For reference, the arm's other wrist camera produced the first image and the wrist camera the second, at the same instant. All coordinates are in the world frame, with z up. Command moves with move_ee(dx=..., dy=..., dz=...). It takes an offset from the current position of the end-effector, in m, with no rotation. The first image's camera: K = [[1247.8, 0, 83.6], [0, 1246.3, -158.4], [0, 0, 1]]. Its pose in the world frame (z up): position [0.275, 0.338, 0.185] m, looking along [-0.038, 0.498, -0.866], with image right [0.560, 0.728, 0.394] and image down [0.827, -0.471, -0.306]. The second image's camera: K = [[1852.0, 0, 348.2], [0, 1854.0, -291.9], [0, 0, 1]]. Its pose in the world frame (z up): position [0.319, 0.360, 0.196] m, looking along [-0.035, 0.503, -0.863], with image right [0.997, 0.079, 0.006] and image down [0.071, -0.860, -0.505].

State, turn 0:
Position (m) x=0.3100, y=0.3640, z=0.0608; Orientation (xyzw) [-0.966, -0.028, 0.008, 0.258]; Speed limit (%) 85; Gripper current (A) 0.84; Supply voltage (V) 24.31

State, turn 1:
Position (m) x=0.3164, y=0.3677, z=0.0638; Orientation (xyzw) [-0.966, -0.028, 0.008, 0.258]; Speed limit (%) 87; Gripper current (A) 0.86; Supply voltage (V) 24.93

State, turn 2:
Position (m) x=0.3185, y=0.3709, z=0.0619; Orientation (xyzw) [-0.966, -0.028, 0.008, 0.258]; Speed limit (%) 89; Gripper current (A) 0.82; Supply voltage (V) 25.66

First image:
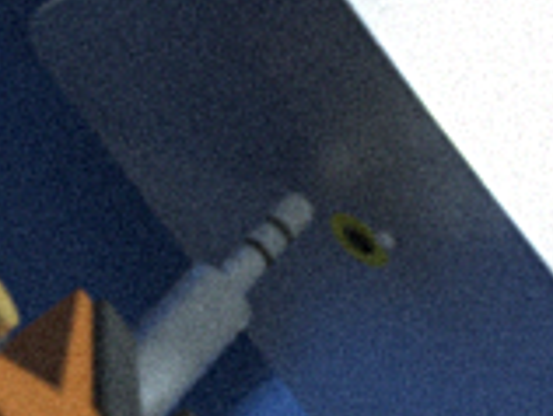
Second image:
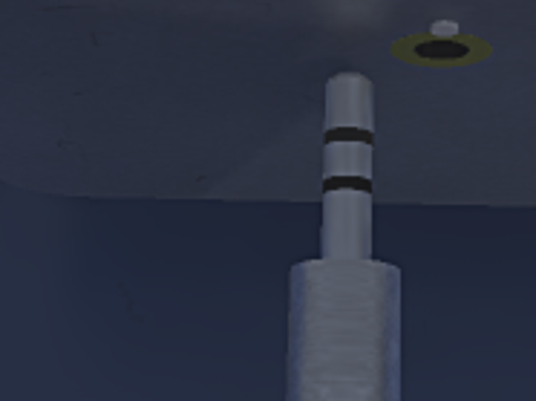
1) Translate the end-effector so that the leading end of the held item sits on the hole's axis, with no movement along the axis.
move_ee(dx=0.0067, dy=0.0004, dz=0.0016)

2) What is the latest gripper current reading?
0.82 A
